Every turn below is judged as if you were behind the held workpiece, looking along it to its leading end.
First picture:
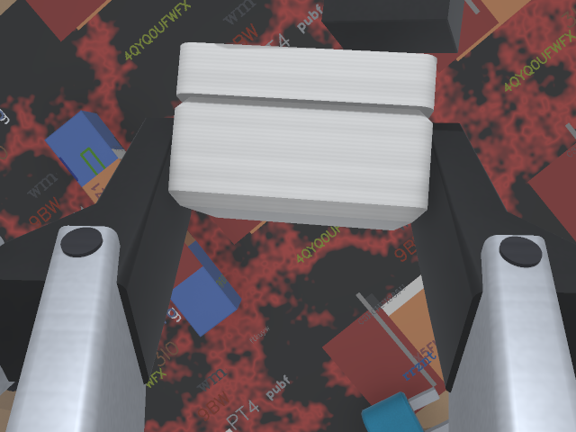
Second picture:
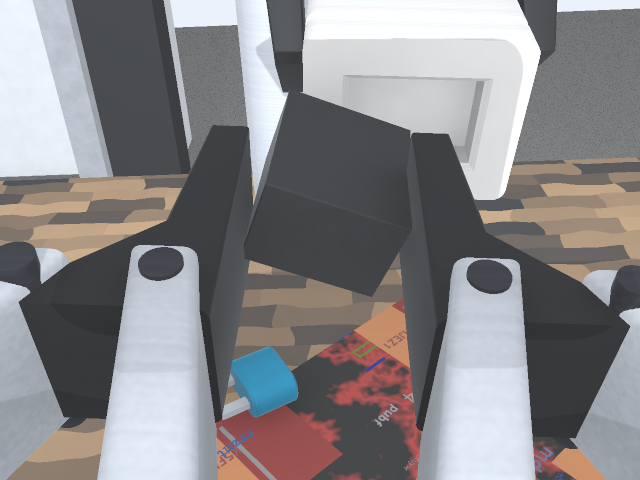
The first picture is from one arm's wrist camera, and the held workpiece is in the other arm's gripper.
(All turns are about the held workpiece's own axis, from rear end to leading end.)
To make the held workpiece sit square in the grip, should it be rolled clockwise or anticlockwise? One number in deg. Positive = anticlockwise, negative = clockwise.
17.2
